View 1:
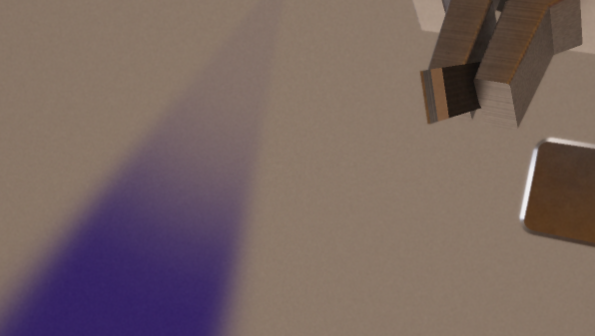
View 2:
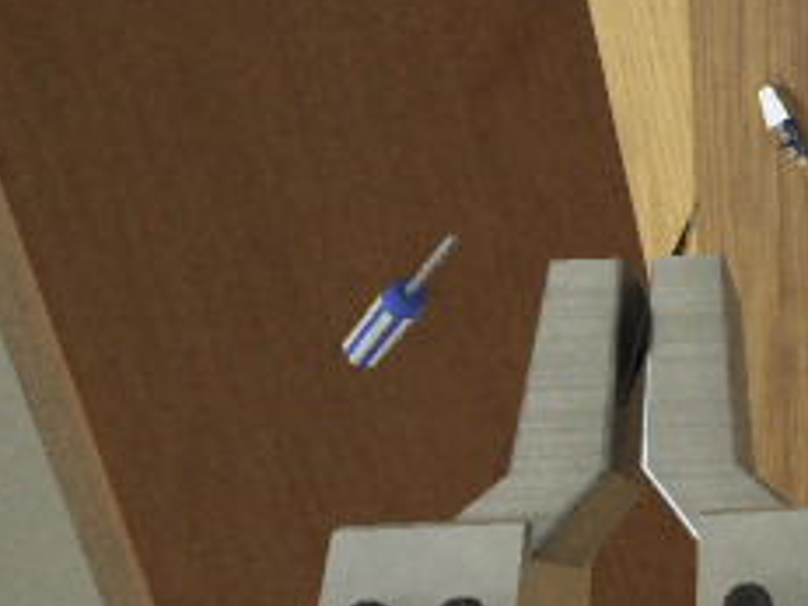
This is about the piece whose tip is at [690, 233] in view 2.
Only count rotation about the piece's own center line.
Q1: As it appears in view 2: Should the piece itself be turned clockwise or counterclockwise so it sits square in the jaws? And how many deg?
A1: 17.1° counterclockwise

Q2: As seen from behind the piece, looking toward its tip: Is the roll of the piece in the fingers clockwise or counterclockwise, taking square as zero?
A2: clockwise

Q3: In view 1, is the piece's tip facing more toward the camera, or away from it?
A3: toward

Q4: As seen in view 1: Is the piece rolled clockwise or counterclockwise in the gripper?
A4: counterclockwise

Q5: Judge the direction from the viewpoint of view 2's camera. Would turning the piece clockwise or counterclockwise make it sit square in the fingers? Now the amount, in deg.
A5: 17.1° counterclockwise
